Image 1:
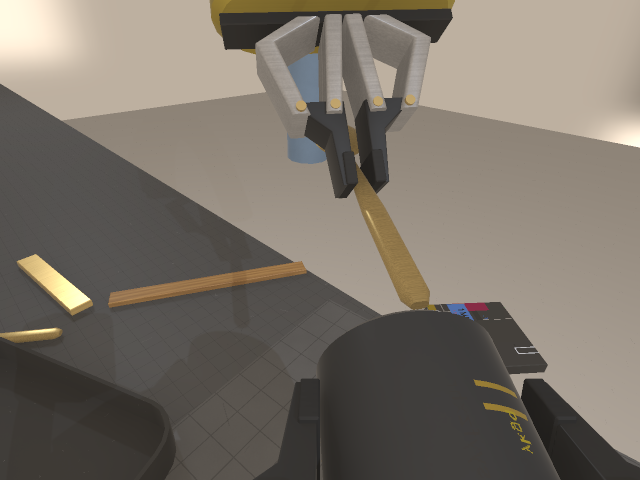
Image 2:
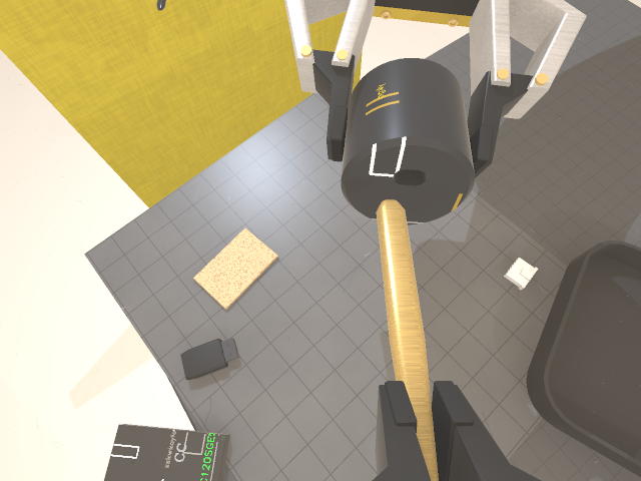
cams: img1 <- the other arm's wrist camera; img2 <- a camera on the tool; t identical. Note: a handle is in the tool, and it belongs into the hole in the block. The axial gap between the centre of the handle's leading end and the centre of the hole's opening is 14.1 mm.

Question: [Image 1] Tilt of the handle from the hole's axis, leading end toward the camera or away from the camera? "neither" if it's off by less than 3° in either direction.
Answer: neither

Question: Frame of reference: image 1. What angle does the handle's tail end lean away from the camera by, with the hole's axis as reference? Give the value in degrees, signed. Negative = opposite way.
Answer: -2

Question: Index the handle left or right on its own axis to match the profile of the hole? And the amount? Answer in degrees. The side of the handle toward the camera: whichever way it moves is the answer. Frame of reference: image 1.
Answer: Right, 1°

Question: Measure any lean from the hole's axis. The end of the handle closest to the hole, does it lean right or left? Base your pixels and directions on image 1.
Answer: It leans right.
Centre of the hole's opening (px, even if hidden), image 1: (405, 346)
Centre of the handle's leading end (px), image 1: (419, 305)
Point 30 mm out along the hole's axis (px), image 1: (384, 273)
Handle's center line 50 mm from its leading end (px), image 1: (374, 213)
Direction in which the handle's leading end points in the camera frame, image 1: [0.18, 0.64, -0.75]
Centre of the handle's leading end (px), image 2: (389, 203)
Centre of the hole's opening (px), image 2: (409, 177)
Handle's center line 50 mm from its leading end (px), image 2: (406, 338)
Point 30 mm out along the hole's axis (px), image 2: (411, 243)
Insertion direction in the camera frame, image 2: [0.11, -0.84, 0.53]
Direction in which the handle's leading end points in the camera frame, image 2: [-0.01, -0.84, 0.54]
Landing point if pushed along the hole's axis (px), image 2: (389, 174)
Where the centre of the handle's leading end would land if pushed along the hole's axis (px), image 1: (432, 343)

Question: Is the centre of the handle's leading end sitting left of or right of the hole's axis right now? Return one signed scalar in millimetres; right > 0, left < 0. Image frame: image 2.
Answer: -7.5

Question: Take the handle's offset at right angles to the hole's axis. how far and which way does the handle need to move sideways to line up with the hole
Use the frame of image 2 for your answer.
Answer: 7.5 mm right
